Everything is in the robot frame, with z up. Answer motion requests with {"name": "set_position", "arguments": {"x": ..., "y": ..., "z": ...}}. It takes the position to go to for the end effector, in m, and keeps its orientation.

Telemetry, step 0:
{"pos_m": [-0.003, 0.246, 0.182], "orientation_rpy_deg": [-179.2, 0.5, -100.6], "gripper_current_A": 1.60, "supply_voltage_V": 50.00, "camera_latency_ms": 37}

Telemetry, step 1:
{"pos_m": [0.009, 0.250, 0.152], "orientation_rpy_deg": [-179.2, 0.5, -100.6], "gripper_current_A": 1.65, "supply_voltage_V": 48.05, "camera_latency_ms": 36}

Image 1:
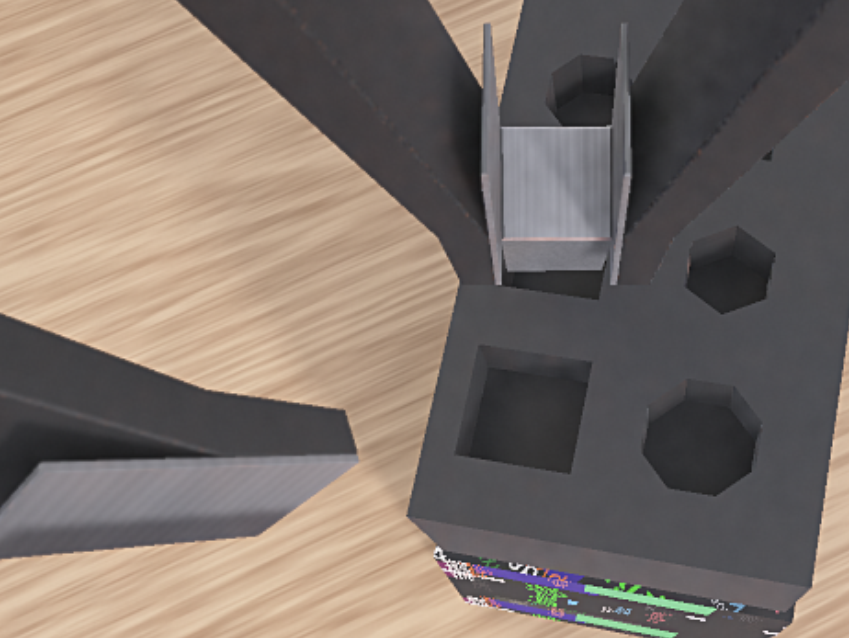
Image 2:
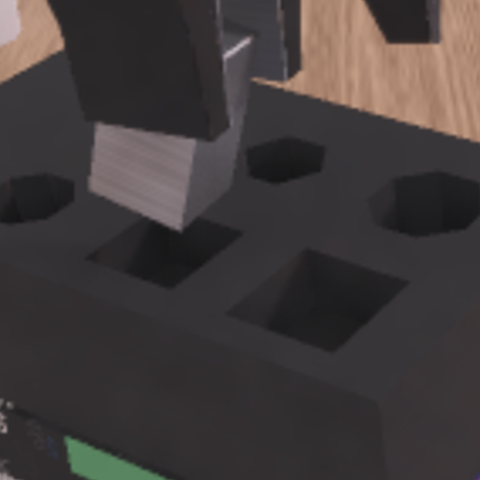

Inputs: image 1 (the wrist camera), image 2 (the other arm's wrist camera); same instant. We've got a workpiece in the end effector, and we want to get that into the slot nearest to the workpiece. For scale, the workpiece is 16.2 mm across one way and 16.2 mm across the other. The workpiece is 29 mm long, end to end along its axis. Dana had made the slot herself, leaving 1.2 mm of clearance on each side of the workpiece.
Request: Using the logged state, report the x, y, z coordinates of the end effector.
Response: [0.009, 0.250, 0.152]
